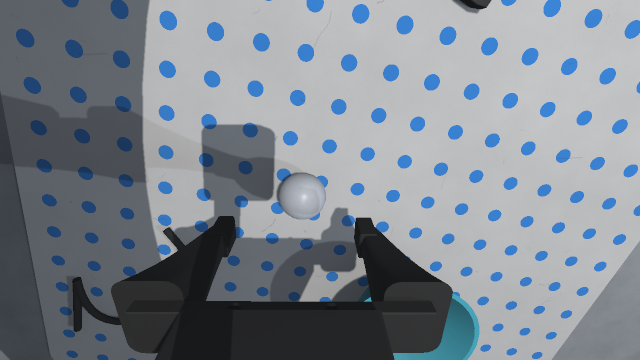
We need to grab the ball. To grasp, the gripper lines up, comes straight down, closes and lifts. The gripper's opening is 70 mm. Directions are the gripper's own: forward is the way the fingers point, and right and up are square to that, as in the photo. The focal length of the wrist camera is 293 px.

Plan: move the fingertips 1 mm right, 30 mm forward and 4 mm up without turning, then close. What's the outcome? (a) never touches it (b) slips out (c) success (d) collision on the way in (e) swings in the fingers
c

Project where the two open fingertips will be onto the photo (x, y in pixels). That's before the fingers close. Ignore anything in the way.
(247, 198) and (350, 199)
